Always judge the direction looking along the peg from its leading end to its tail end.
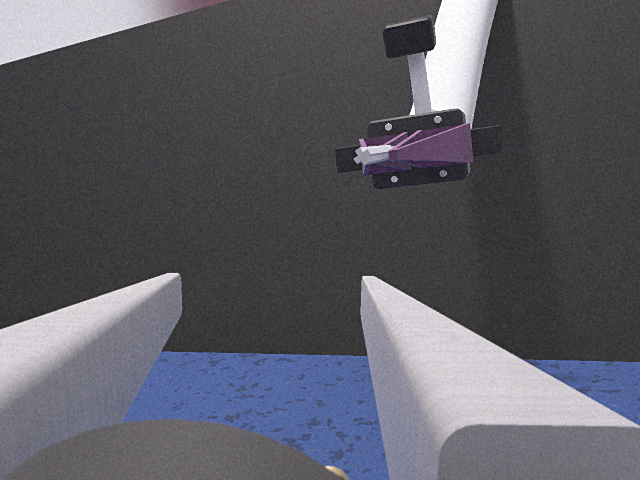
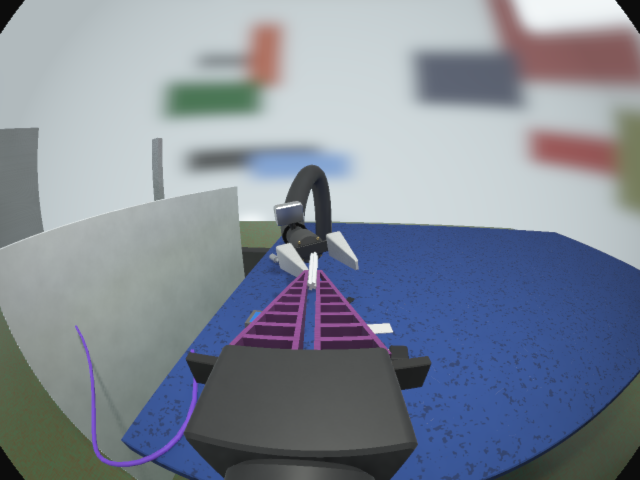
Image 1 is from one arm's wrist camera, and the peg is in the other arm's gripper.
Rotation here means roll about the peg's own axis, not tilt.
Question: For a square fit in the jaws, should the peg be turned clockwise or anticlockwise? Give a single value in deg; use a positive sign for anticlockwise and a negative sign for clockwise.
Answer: -27
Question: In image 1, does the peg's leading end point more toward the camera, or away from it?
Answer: Toward
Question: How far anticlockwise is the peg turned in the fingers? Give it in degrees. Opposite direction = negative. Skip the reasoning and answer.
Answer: 27
